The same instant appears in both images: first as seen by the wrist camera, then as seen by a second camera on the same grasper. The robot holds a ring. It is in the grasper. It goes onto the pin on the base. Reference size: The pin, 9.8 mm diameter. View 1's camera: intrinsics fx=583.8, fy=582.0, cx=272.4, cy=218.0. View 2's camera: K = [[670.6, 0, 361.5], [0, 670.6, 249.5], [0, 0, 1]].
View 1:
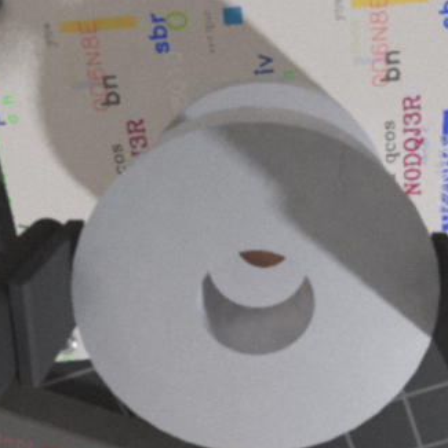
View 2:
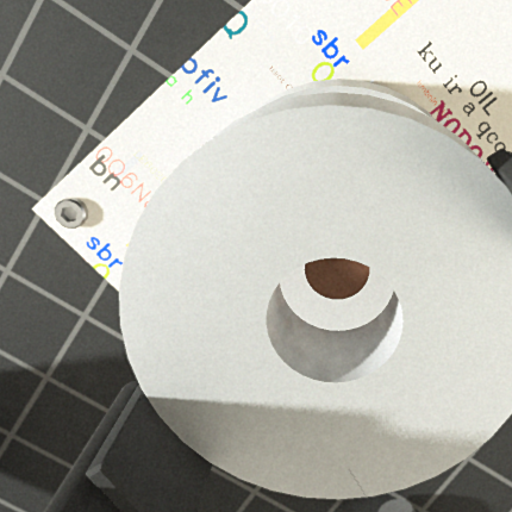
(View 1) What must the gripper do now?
It's lined up and straight, so push it straight on.
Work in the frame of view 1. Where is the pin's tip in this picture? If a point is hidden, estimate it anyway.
[263, 241]
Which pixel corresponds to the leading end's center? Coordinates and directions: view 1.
[257, 262]
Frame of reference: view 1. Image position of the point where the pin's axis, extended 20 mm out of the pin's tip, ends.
[263, 293]
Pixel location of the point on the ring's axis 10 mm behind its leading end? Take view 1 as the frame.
[256, 289]
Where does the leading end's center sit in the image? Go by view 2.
[337, 277]
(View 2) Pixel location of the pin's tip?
[337, 269]
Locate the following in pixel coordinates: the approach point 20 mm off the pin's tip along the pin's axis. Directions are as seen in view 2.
[333, 326]
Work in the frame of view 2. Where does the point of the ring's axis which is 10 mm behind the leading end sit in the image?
[335, 306]
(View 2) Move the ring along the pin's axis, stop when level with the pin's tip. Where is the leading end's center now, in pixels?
[338, 261]
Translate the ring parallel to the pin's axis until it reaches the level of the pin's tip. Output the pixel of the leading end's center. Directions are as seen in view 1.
[258, 247]
